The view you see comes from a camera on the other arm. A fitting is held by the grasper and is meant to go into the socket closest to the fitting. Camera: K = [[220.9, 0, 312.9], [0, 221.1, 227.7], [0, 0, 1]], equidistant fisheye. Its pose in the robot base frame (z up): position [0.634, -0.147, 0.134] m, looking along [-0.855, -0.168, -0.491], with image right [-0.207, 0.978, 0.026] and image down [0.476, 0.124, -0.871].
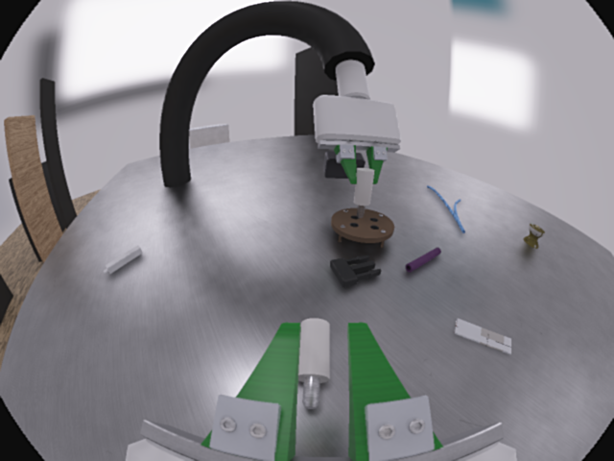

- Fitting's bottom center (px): (360, 216)
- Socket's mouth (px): (354, 217)
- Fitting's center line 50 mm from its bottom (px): (364, 180)
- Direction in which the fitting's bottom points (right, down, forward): [-0.03, 0.87, 0.49]
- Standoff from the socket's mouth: 0.1 mm
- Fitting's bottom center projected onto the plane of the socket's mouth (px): (360, 217)

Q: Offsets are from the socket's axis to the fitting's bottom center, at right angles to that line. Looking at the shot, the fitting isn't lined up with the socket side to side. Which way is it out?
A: Right

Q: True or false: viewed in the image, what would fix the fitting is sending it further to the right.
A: False

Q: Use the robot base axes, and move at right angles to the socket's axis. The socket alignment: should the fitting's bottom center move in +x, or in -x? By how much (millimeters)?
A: Can't tell exactly from this view: somewhere between 6.0 mm -x and 7.0 mm +x. I'd look again from closer, or from another side.

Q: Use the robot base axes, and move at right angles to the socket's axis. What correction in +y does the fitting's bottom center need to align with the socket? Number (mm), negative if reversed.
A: -6.5

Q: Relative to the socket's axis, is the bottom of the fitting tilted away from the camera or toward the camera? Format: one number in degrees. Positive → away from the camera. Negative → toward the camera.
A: 0

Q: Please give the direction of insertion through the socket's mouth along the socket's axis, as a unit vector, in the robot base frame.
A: [0.00, 0.00, -1.00]

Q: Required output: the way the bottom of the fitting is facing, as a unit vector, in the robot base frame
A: [0.00, 0.00, -1.00]

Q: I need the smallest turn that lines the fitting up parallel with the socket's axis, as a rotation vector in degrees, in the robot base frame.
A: [0, 0, 0]

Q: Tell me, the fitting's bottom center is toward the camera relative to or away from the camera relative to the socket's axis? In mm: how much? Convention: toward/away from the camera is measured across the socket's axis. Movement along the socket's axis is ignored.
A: Unclear from this view: somewhere between 1.0 mm away and 14.0 mm away. I'd look again from closer, or from another side.
